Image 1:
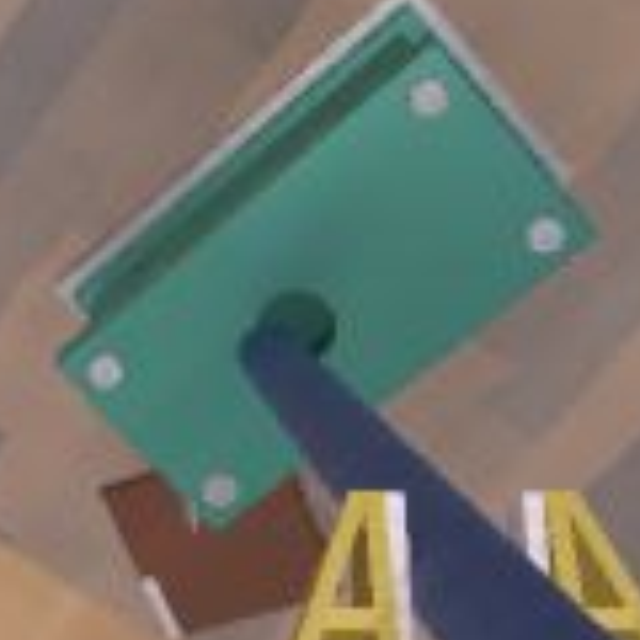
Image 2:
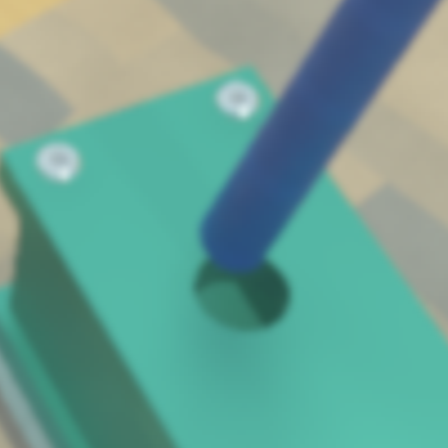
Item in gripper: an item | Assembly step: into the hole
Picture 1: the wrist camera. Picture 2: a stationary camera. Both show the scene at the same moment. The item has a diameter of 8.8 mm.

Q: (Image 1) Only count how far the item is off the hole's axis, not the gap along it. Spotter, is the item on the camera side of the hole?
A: No
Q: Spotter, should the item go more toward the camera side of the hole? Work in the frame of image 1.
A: Yes
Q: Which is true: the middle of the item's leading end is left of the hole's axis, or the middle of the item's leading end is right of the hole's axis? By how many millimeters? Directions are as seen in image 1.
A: left, 4.4 mm
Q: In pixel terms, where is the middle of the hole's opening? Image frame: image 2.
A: (242, 290)
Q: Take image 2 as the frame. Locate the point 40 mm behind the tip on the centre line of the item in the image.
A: (348, 64)
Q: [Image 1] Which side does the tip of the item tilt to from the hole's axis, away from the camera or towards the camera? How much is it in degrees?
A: away, 11.5°
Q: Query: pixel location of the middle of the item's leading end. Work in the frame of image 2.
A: (233, 238)
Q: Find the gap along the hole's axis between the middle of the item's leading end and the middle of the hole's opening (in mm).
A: 3.8 mm
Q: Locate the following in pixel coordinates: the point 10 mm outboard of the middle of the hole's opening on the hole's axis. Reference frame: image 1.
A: (298, 352)
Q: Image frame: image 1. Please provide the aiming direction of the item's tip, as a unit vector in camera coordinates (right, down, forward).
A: [0.00, -0.20, 0.98]
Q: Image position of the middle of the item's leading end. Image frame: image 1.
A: (267, 353)
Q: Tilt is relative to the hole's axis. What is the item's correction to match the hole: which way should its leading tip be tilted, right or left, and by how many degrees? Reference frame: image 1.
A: Right, 6.6 degrees
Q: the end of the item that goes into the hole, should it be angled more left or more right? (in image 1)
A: right
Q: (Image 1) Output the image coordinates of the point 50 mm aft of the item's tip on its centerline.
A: (321, 414)
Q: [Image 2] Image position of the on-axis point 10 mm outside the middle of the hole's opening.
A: (253, 238)
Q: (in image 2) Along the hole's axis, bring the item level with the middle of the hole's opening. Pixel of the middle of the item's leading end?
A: (229, 258)
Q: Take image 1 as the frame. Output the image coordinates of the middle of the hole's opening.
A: (296, 328)
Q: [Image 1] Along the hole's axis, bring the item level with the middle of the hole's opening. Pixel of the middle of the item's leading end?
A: (267, 344)
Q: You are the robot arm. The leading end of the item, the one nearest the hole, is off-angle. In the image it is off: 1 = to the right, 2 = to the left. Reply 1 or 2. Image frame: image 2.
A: 2
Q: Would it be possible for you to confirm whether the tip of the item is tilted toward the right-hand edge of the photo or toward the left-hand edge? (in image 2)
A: It is tilted toward the left-hand edge.
